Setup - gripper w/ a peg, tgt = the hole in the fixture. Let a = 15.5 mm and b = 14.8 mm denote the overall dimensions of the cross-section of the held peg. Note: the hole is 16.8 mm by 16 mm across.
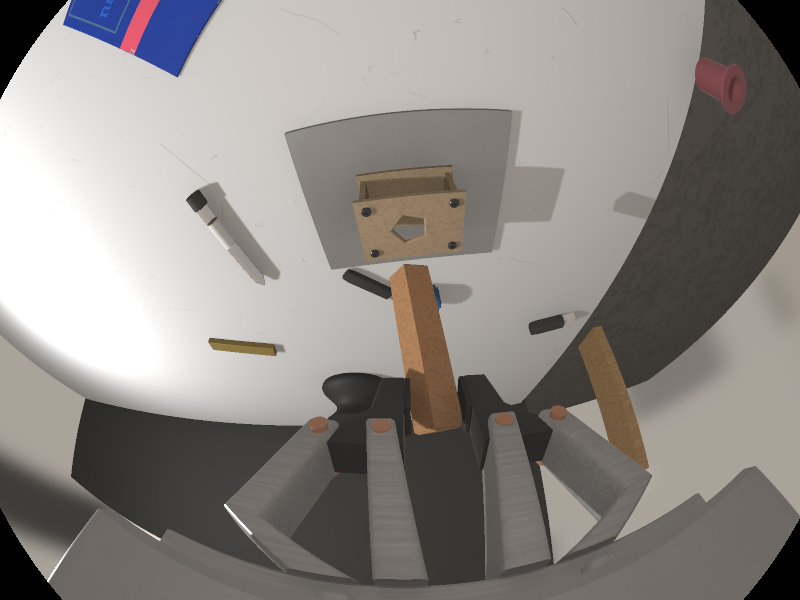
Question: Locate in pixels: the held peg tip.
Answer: (409, 273)
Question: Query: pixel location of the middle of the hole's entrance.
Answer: (410, 229)
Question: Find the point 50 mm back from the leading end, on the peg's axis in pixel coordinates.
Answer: (435, 403)
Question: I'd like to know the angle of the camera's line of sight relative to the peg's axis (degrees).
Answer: 55.9°
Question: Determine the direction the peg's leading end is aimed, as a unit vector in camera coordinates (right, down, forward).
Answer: [-0.15, -0.87, 0.48]
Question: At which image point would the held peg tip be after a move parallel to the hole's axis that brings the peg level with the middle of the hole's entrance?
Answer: (403, 221)
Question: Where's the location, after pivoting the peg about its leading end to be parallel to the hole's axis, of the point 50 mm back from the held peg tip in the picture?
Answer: (425, 399)
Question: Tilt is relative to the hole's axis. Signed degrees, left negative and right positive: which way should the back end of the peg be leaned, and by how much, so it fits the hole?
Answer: -3.4°
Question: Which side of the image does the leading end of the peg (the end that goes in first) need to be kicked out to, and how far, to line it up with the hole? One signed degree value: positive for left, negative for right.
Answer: -3.4°
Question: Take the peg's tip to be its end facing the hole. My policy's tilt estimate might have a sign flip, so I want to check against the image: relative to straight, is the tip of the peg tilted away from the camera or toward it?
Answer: The tip is tilted toward the camera.
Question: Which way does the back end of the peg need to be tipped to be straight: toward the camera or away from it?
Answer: The back end needs to be tipped toward the camera.
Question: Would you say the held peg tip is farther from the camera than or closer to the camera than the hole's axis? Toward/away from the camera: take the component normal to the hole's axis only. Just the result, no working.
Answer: Closer
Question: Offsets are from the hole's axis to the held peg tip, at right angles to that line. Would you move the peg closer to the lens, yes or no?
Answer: No
